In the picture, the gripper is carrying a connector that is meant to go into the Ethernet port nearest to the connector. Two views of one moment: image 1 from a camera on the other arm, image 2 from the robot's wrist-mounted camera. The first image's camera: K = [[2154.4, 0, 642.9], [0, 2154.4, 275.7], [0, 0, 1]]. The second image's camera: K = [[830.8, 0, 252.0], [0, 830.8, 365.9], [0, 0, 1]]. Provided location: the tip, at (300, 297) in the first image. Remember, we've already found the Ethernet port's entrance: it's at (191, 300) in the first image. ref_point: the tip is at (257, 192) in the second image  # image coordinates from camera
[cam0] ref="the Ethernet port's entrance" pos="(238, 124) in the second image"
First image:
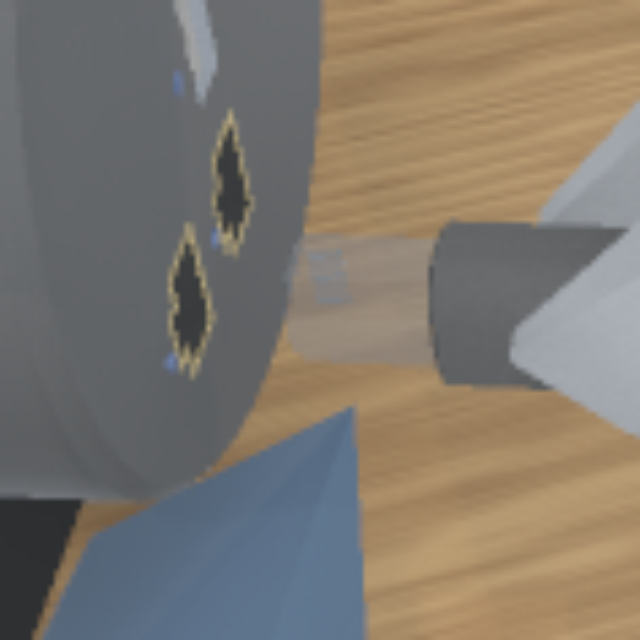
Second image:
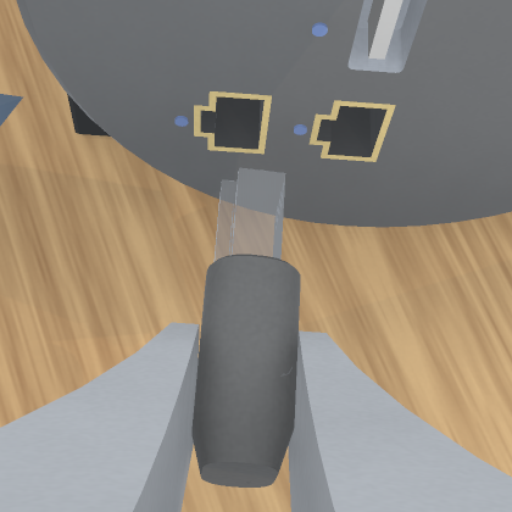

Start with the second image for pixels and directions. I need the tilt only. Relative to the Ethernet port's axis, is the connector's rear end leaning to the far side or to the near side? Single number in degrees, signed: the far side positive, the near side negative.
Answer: -1
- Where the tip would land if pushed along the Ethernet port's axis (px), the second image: (260, 135)
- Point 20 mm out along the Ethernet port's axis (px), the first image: (387, 308)
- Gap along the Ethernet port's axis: 10.1 mm
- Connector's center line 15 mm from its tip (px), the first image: (444, 303)
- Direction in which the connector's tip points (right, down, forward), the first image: [-0.99, -0.04, 0.13]
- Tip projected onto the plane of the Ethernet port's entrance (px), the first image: (203, 293)
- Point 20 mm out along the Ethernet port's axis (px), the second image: (232, 242)
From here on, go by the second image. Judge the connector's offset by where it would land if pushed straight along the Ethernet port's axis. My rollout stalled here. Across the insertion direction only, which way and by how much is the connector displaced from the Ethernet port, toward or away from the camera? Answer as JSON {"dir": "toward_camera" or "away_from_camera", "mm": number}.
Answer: {"dir": "away_from_camera", "mm": 2.4}
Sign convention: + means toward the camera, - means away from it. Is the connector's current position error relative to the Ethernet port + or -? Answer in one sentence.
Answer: The error is -.
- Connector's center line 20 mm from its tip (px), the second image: (249, 314)
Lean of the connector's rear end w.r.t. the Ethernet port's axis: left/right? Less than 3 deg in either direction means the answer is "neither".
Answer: neither
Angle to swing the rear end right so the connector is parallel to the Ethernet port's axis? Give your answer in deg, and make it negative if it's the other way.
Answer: 1
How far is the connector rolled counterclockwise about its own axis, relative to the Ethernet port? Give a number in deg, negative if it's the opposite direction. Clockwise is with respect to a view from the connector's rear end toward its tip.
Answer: -2
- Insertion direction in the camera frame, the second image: [0.04, -0.93, 0.36]
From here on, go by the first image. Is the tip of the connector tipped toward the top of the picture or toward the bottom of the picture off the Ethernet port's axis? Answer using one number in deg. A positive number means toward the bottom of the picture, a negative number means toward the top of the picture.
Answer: 0
